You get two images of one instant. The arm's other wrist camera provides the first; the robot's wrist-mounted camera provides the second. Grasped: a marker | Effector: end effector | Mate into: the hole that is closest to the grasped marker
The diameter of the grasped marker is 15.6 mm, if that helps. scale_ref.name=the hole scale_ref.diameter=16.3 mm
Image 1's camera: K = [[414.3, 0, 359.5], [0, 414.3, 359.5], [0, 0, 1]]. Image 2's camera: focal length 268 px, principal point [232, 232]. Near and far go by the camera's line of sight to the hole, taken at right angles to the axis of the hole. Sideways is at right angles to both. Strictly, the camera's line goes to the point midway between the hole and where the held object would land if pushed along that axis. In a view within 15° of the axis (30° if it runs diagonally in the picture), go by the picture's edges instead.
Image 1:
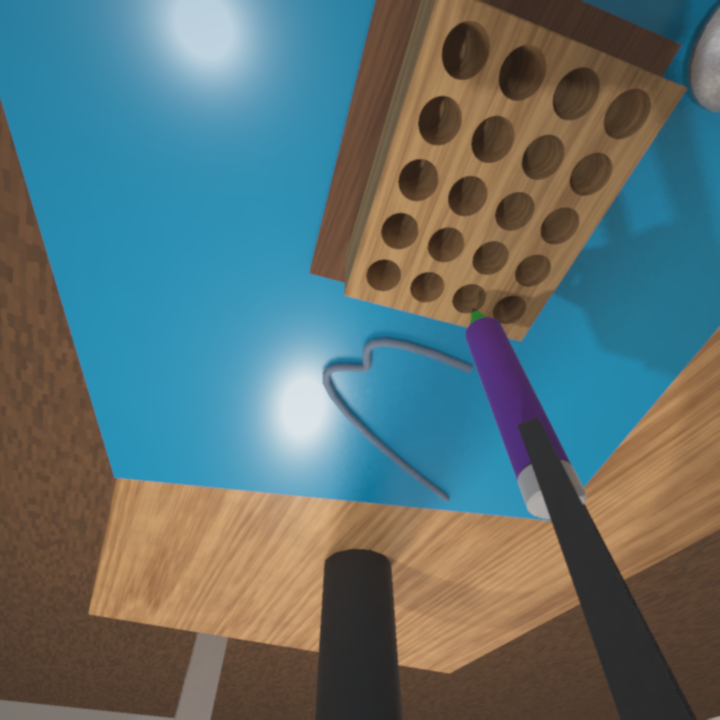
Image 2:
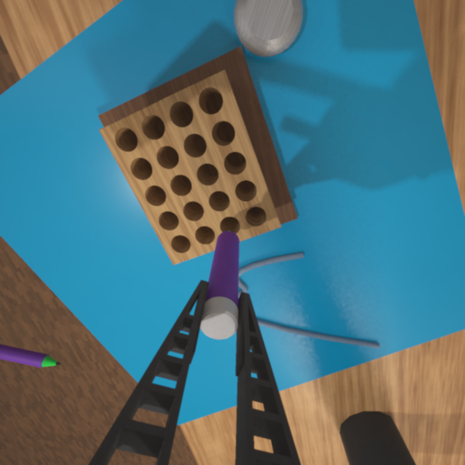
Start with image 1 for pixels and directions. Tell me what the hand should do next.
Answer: It's lined up and straight, so slide it straight in.
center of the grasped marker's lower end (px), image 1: [473, 309]
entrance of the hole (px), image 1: [469, 299]
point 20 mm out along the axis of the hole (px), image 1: [478, 321]
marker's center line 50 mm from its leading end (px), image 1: [504, 380]
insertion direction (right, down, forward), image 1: [-0.01, -0.61, 0.79]
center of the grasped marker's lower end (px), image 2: [229, 231]
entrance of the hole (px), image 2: [230, 226]
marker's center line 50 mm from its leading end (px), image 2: [225, 263]
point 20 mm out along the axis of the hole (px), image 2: [228, 236]
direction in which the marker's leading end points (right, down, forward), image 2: [0.03, -0.38, 0.92]
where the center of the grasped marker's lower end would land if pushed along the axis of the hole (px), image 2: [229, 226]
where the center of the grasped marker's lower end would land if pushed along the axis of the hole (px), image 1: [469, 298]
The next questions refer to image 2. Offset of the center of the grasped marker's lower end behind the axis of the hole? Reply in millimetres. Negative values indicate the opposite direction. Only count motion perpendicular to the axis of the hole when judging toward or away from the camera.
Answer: 0
